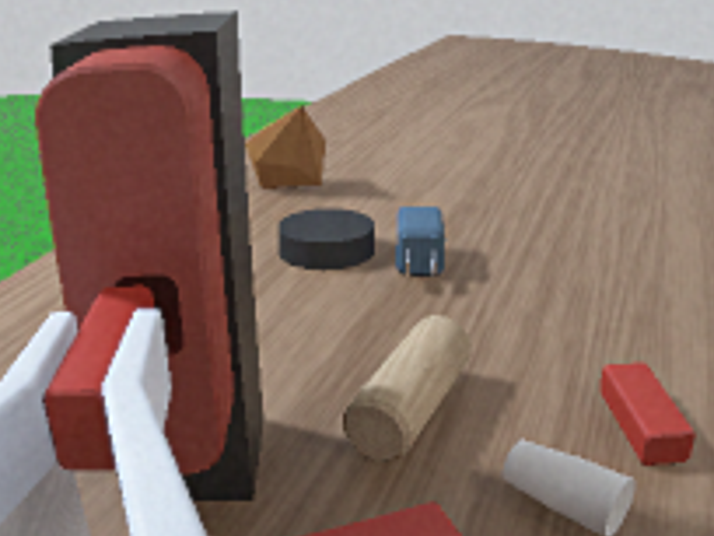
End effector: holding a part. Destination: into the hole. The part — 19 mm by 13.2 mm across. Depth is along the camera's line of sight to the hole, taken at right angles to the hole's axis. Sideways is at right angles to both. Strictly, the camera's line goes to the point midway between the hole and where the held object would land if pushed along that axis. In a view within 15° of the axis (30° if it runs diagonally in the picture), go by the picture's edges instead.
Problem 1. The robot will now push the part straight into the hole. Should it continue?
No. Move the part 3.7 mm to the right and 2.0 mm toward the viewer. Then guide it straight in.

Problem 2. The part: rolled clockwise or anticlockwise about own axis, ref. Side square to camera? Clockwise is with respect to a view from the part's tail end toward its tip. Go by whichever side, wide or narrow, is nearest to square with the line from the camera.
Anticlockwise
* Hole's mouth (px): (149, 316)
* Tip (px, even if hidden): (130, 321)
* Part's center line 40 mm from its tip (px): (89, 412)
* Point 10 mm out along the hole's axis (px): (140, 336)
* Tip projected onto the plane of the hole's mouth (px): (132, 317)
